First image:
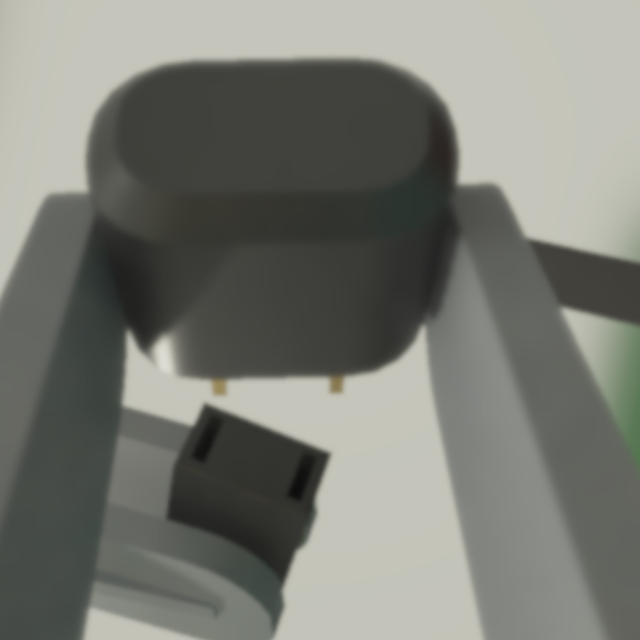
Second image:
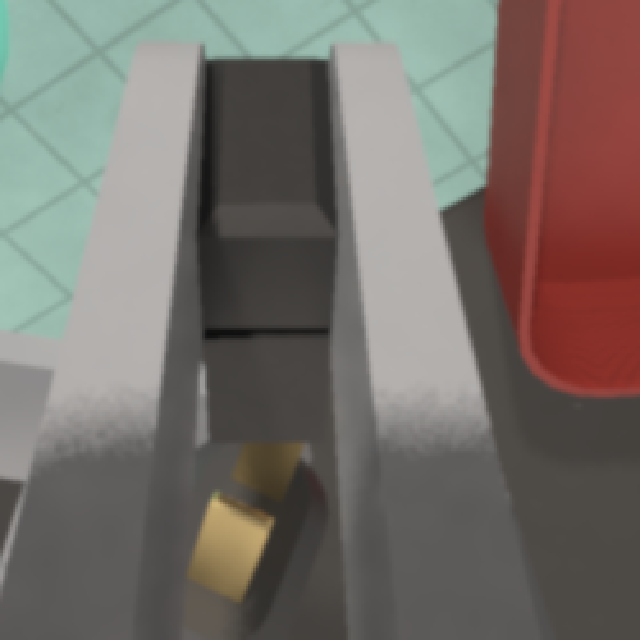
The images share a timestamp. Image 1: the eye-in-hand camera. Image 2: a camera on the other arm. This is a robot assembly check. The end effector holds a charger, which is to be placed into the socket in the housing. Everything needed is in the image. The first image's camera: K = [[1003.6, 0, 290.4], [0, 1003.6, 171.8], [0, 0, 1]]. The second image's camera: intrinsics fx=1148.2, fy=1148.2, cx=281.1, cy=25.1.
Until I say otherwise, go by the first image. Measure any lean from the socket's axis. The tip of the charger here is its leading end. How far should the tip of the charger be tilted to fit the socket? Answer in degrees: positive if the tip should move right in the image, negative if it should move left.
-6°
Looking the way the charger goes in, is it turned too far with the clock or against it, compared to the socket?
Against it
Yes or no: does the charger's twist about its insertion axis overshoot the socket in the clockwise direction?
No
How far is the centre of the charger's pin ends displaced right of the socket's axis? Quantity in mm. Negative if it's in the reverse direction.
0.1
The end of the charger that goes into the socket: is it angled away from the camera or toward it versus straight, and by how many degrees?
Away from the camera, 11°
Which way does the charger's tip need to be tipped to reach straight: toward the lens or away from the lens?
Toward the lens, by 11°.
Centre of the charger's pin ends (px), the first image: [277, 369]
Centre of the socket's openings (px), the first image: [254, 457]
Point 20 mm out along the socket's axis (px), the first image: [277, 366]
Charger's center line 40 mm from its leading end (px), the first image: [272, 155]
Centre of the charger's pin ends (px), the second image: [265, 457]
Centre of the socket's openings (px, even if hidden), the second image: [266, 353]
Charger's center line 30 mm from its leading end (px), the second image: [212, 600]
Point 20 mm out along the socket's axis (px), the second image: [265, 461]
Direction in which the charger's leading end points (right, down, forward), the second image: [0.22, -0.78, -0.59]
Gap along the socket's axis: 19.4 mm
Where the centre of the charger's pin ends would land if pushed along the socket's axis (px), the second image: [266, 352]
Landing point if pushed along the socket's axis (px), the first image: [255, 457]
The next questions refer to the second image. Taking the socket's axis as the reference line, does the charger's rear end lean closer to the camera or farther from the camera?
Closer
